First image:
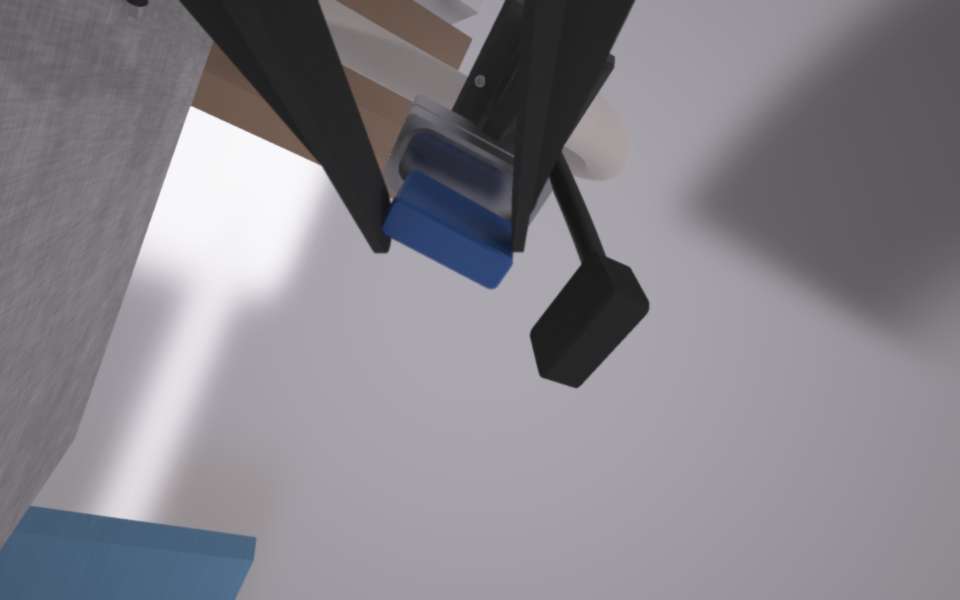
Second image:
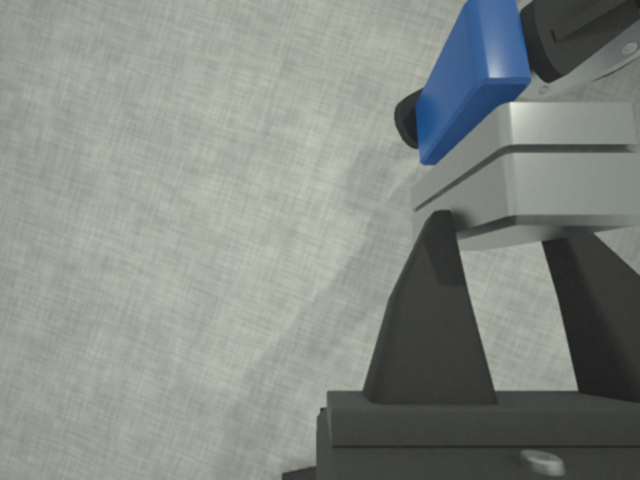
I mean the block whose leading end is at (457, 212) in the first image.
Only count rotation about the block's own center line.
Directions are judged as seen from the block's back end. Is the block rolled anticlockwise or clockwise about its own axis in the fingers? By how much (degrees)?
30° clockwise
